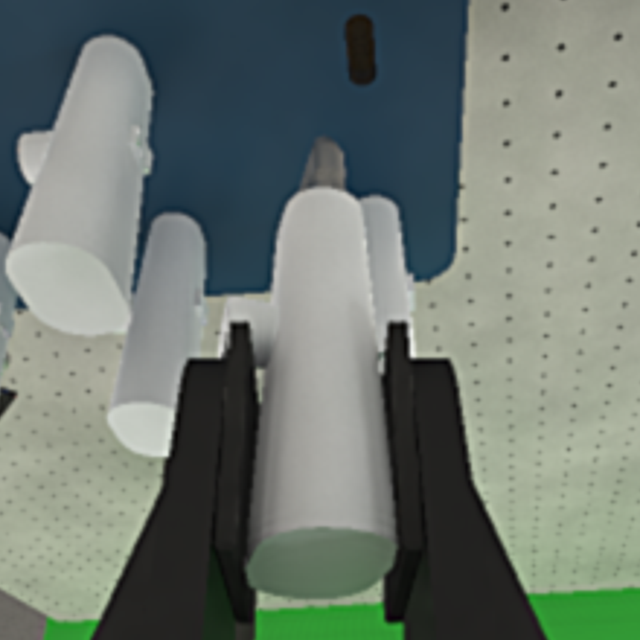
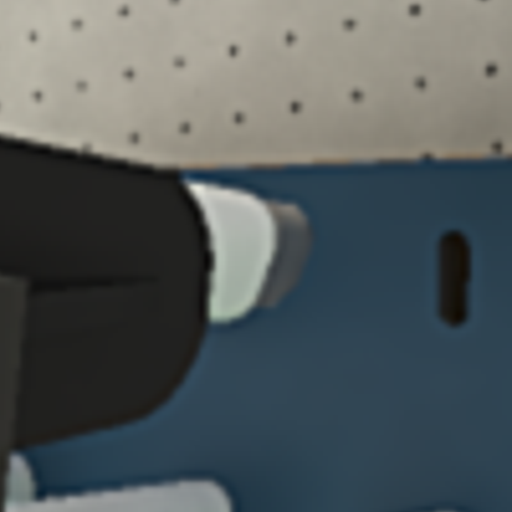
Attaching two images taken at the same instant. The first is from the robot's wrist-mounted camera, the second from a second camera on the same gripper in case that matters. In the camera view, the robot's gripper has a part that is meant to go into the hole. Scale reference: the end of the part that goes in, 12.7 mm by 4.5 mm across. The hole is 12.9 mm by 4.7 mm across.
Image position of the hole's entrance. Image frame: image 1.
(360, 51)
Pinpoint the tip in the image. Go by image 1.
(319, 159)
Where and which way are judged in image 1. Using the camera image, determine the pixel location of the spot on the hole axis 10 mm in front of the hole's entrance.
(362, 90)
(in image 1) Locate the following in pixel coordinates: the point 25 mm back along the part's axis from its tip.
(319, 293)
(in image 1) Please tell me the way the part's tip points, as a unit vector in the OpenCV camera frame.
[0.00, -0.85, 0.53]
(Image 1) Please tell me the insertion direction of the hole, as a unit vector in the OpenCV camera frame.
[0.01, -0.86, 0.51]
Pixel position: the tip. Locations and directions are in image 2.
(296, 256)
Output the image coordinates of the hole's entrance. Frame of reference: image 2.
(453, 278)
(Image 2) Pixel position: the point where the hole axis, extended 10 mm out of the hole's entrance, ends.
(417, 280)
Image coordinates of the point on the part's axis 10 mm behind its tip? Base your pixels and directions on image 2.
(249, 255)
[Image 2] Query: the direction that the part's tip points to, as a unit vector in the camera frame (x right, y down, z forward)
[0.62, 0.00, 0.79]
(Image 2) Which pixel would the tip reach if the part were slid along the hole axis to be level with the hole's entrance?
(410, 254)
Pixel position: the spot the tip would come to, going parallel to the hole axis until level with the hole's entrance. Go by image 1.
(320, 37)
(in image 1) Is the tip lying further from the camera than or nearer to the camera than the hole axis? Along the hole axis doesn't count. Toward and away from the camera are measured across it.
nearer
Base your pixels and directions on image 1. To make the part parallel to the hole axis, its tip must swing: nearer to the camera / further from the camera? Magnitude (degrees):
1° nearer
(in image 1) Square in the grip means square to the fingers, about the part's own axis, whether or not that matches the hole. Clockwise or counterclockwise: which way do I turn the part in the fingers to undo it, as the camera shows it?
counterclockwise
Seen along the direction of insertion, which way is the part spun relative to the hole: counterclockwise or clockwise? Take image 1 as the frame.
It's spun clockwise.
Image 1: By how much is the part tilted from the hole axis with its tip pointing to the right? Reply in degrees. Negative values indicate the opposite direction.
0
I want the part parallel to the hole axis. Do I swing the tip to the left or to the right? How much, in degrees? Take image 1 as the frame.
0°
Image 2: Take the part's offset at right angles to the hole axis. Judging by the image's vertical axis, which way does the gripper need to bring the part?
Down
